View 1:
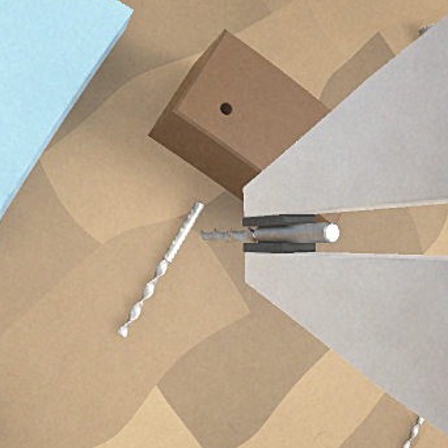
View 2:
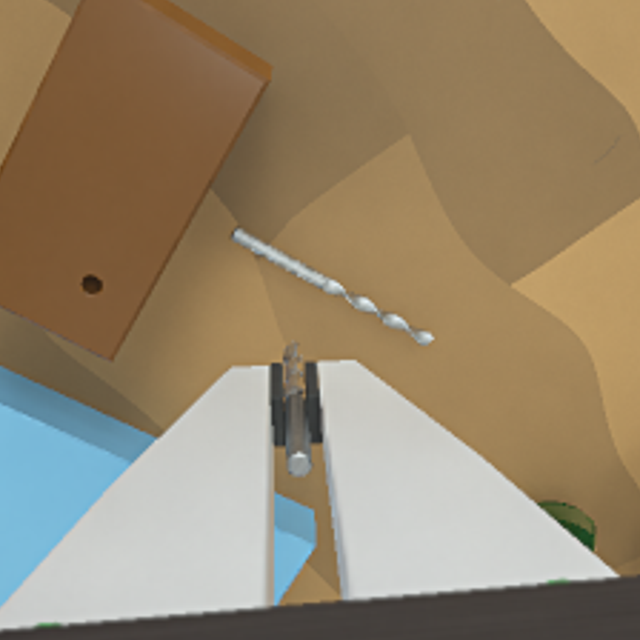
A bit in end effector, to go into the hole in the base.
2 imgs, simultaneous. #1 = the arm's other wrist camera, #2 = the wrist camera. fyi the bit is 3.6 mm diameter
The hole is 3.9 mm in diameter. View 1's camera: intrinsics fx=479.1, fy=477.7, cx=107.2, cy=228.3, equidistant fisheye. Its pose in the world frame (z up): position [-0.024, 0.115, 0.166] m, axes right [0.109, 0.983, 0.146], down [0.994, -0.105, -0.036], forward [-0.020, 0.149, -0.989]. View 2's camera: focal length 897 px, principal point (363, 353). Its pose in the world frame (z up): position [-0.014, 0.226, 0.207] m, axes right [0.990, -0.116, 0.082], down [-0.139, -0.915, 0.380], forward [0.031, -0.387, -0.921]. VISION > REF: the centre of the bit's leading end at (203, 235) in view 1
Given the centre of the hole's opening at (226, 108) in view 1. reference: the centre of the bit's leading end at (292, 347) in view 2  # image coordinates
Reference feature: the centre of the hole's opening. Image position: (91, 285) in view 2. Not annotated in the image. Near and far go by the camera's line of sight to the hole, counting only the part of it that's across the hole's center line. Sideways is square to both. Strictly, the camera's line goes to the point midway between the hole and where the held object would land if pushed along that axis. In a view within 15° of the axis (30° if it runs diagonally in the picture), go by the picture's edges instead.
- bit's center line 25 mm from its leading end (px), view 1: (248, 234)
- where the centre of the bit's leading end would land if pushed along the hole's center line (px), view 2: (291, 332)
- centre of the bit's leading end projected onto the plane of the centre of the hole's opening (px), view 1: (194, 236)
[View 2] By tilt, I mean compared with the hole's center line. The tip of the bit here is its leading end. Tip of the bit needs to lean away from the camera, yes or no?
No
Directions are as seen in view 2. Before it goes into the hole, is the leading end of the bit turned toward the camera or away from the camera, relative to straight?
away
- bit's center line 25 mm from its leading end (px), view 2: (294, 391)
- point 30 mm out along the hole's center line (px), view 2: (56, 341)
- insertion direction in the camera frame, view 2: [-0.08, -0.38, 0.92]
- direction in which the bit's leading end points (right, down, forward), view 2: [-0.09, -0.31, 0.95]
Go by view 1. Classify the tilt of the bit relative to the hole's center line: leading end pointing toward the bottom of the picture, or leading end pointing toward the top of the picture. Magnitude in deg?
2° up
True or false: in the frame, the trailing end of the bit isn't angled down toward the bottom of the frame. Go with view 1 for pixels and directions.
False
